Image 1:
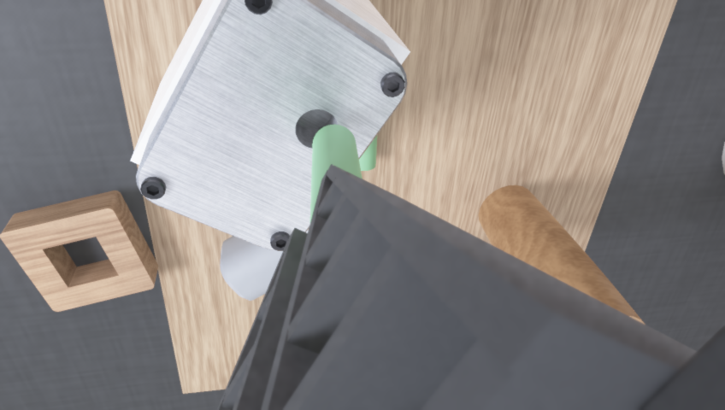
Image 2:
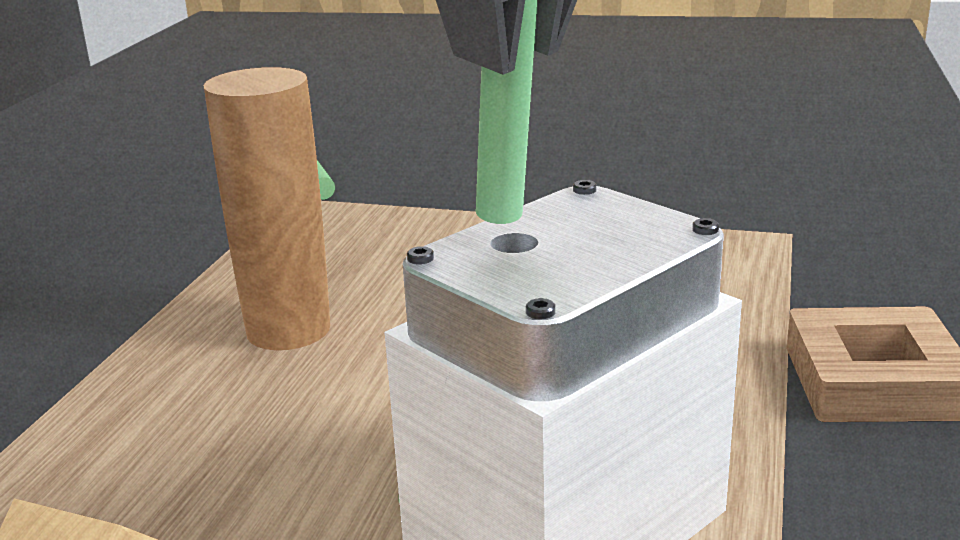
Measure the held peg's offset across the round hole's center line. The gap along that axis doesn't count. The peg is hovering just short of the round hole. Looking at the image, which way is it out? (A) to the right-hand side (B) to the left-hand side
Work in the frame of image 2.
B
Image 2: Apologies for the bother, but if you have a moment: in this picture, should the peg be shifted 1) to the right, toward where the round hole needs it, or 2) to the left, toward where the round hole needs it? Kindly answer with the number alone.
1
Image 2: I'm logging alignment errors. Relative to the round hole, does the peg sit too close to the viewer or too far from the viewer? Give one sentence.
It sits too far from the viewer.
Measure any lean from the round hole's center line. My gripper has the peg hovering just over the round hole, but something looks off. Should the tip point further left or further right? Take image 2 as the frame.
Further right.
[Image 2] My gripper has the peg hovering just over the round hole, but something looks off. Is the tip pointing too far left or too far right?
Too far left.
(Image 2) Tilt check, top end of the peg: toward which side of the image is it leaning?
Right
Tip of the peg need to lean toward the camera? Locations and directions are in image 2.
Yes
